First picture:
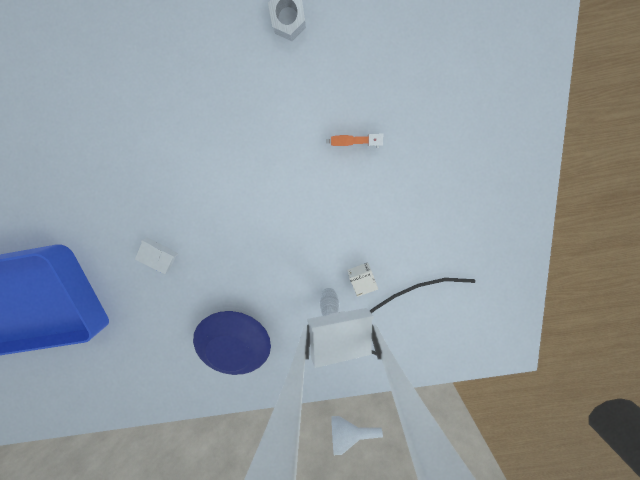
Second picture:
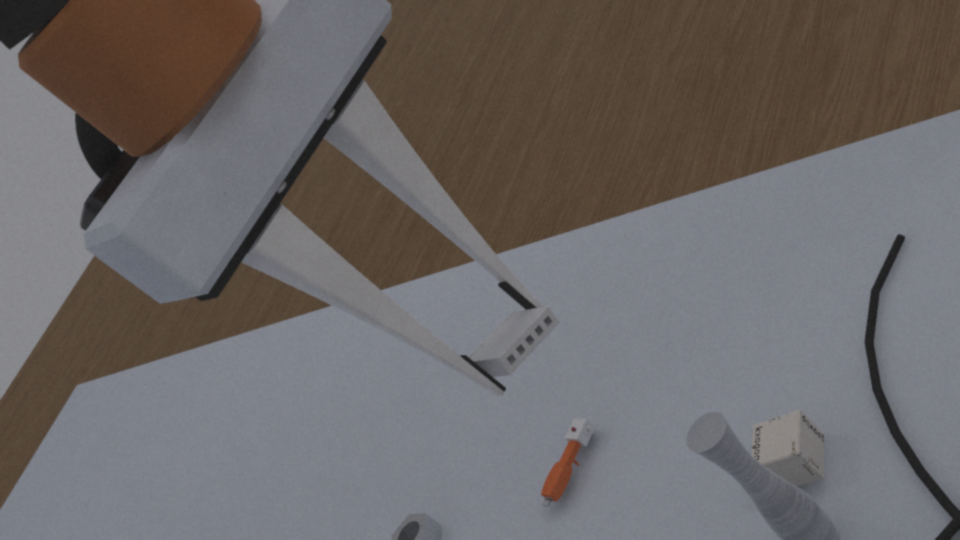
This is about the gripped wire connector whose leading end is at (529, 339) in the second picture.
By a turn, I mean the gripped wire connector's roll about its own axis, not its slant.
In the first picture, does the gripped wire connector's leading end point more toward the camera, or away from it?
Away

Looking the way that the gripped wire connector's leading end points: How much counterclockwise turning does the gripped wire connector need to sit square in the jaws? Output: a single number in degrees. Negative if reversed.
-16.4

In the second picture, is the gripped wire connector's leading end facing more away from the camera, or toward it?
Toward

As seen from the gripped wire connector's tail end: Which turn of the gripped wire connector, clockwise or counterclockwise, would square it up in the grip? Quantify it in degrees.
Clockwise, 16.4°

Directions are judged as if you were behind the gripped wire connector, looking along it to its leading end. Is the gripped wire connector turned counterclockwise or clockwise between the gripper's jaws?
Counterclockwise
